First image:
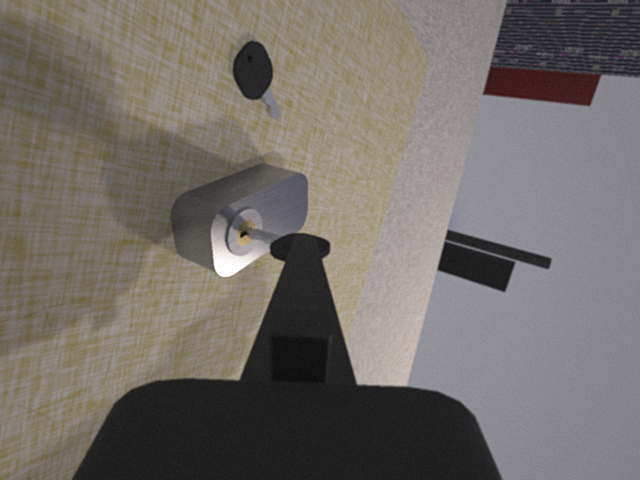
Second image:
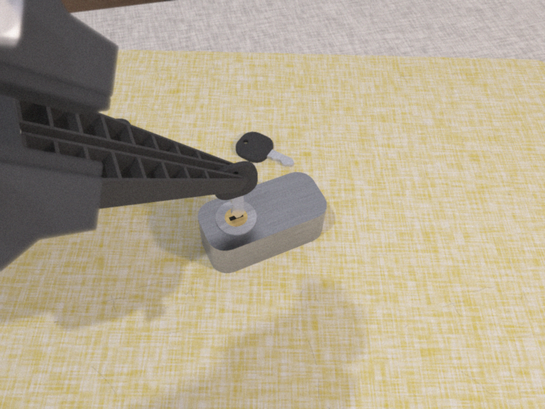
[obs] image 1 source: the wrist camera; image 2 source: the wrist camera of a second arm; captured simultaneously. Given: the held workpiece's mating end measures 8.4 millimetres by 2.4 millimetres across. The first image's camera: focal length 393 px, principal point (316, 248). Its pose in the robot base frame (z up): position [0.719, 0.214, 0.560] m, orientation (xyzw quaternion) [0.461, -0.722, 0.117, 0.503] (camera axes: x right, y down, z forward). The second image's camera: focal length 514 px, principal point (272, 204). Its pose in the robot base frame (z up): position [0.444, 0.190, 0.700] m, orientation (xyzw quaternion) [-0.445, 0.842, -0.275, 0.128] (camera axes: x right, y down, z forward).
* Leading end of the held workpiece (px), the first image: (247, 232)
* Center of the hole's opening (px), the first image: (246, 232)
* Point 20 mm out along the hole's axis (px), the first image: (276, 243)
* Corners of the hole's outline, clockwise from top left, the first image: (239, 233), (251, 227), (251, 232), (240, 238)
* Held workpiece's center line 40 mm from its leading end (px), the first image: (310, 251)
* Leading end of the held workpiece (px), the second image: (237, 216)
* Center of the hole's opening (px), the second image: (236, 216)
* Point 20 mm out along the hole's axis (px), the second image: (235, 198)
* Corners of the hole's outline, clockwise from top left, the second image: (228, 217), (241, 212), (243, 216), (230, 221)
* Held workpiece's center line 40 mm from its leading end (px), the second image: (234, 173)
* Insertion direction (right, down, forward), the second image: [-0.03, 0.58, 0.82]
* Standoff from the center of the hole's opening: 0.2 mm
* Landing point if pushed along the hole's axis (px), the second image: (237, 216)
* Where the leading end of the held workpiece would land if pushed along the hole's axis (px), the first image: (247, 231)

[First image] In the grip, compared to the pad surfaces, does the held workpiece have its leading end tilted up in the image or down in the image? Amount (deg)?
Down, 2.9°

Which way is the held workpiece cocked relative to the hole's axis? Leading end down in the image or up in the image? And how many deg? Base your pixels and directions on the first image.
Down, 2.5°

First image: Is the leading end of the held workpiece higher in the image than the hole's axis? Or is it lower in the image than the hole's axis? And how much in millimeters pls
Higher, 0.7 mm

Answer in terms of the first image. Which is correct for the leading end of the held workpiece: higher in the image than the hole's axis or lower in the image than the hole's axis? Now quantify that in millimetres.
Higher, 0.7 mm

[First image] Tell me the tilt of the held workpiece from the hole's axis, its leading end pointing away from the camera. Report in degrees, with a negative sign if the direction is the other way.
1.6

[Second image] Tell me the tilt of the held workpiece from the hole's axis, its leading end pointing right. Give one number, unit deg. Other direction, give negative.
0.9
